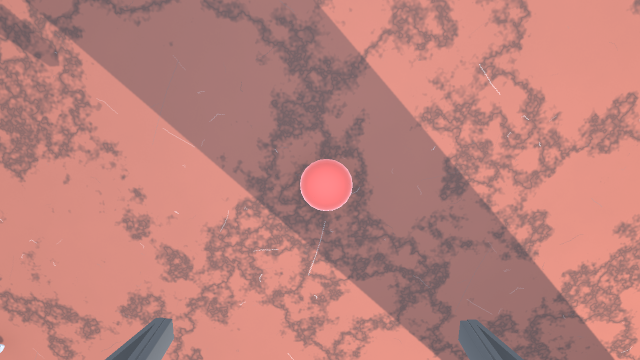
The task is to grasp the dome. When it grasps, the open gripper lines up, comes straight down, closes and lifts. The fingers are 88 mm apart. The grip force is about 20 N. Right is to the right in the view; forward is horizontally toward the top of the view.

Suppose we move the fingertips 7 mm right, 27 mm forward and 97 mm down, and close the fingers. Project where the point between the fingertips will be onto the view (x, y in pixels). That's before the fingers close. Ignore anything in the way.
(329, 175)

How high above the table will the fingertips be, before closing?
11 mm

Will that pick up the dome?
No.
